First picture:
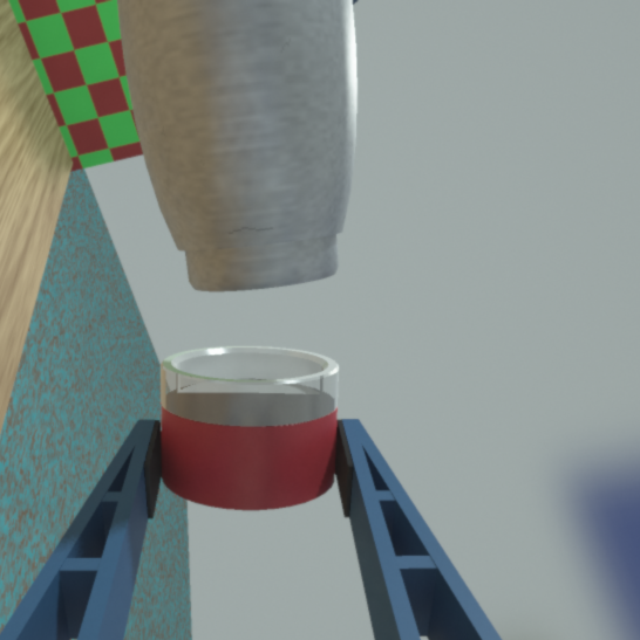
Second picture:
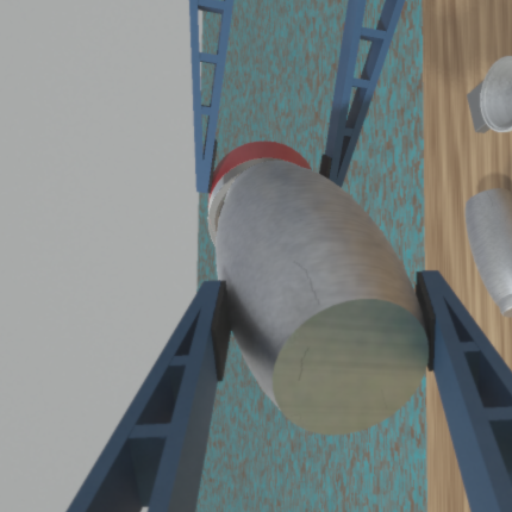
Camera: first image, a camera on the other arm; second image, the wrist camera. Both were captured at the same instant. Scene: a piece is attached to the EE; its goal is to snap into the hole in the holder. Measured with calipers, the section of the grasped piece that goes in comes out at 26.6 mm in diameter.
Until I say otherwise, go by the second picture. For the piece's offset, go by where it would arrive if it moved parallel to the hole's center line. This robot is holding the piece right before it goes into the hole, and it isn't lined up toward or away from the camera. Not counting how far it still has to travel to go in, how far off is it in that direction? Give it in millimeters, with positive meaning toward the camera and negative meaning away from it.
+13.9 mm

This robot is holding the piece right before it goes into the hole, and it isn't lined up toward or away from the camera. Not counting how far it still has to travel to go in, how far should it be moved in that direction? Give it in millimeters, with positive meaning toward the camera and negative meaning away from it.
-13.9 mm

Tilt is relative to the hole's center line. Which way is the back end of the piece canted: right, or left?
It's canted right.

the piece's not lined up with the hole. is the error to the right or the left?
to the right

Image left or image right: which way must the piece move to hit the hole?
Image left
